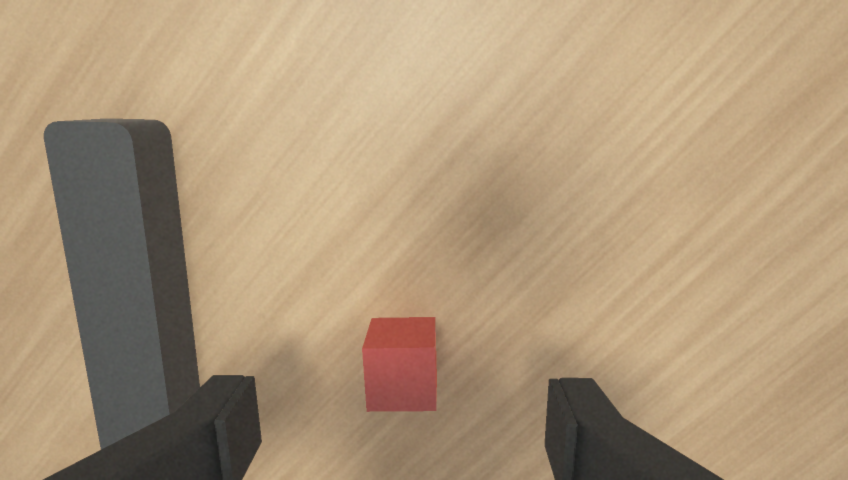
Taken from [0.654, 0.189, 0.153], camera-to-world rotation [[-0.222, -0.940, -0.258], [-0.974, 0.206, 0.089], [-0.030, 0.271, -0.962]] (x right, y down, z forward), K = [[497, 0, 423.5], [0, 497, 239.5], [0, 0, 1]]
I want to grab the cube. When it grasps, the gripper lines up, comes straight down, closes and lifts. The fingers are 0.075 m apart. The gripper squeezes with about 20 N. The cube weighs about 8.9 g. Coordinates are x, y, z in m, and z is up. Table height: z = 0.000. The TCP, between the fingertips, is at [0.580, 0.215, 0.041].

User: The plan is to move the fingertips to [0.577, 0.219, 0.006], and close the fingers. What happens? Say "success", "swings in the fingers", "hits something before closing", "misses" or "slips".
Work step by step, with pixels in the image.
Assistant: Open fingertips: [285, 356] and [512, 357]
Their height above the table: 0.006 m
Way in: clear.
The fingers overlap it by 0.016 m from their tips.
Width at the pads: 0.021 m
Once gripped, the pads press on it head-on.
Weight: about 8.9 g
Center of mass: [402, 362], 0.003 m horizontally from the middle of where it's gripped
The pads can hold that.
Answer: success

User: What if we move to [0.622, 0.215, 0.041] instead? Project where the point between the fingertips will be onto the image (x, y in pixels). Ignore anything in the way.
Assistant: [359, 259]

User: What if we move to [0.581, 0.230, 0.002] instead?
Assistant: [366, 346]
